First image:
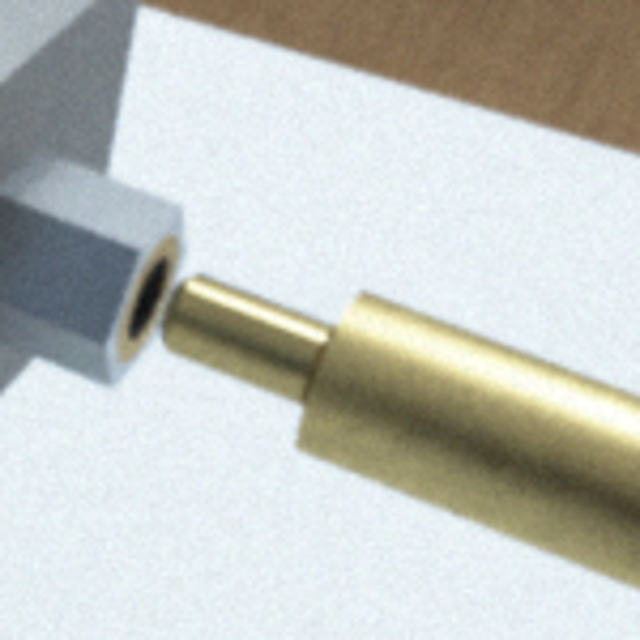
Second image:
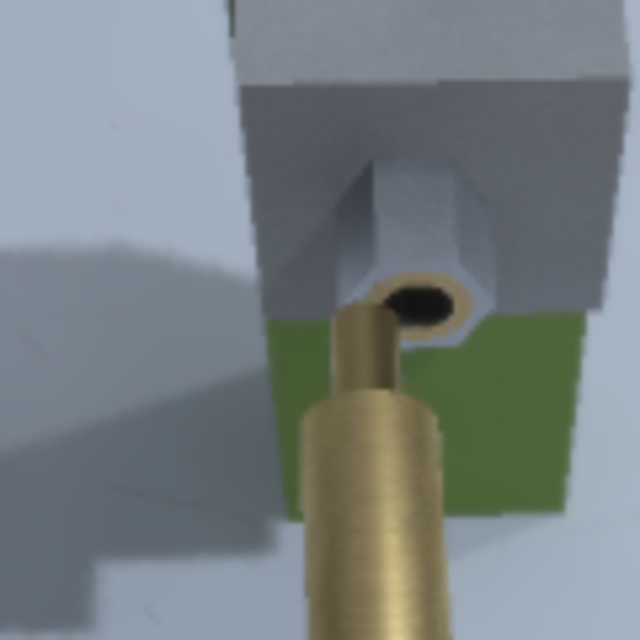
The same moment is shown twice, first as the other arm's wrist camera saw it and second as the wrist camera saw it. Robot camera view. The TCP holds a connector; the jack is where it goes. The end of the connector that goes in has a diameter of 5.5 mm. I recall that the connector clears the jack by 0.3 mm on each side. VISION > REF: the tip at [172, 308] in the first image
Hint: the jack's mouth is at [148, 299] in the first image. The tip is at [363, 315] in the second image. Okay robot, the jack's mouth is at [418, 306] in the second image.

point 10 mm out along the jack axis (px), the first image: [285, 354]
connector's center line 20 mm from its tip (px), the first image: [467, 425]
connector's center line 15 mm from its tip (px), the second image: [371, 472]
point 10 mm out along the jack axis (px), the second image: [423, 407]
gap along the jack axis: 0.32 cm
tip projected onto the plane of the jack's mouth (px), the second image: [362, 283]
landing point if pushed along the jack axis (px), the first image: [127, 290]

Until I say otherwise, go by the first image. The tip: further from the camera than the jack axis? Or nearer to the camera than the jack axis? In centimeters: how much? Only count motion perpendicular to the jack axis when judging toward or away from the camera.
0.56 cm nearer

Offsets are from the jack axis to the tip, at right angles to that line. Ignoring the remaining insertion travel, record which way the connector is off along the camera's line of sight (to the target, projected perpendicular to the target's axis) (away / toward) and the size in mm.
Toward, 5.6 mm
